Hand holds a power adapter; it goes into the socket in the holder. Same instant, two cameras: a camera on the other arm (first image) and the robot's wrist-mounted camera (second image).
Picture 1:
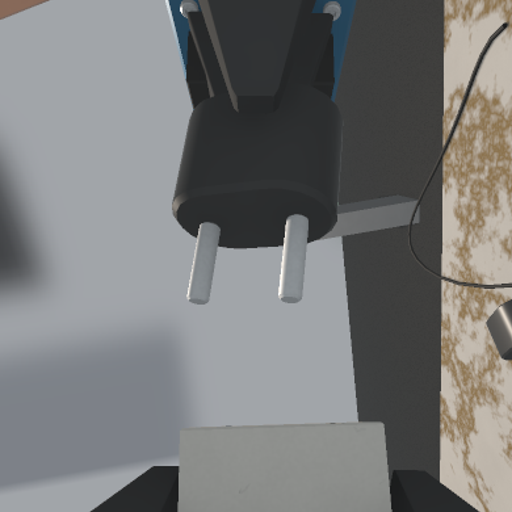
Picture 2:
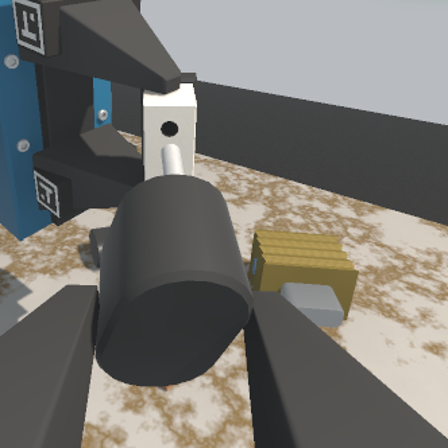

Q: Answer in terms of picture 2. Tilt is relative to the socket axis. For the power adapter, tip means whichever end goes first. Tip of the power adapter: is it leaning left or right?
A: Left.
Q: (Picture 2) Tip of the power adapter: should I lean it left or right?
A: Right.
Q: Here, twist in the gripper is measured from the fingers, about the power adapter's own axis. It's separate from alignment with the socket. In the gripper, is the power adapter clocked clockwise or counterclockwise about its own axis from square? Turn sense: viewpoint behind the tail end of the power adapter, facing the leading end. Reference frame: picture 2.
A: clockwise
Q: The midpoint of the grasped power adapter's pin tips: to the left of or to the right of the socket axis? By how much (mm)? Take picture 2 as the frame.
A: left, 3.4 mm
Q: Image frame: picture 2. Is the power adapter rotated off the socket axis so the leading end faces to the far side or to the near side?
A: near side
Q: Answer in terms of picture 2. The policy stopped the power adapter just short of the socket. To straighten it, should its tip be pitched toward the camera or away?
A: Its tip should be pitched away from the camera.
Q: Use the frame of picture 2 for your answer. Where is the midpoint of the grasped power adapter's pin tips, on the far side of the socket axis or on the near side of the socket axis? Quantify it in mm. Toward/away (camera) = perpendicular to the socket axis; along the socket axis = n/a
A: near side, 6.8 mm
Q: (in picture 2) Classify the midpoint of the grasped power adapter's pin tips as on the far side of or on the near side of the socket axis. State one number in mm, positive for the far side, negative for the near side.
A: -6.8
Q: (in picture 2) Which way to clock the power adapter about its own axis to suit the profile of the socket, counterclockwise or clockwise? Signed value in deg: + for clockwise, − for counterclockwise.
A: -19
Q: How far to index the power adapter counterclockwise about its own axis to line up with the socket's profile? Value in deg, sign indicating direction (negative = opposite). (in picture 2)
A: 19
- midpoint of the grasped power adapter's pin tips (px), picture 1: [241, 300]
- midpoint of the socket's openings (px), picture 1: [281, 424]
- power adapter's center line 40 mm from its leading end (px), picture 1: [264, 130]
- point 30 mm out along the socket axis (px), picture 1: [276, 272]
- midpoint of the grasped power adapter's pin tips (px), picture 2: [157, 180]
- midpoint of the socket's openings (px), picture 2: [169, 157]
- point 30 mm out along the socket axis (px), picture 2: [171, 220]
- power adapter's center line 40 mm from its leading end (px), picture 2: [171, 337]
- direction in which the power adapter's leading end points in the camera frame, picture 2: [-0.07, -0.58, 0.81]
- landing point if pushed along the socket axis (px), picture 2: [157, 137]
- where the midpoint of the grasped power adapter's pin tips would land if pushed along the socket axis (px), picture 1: [243, 425]
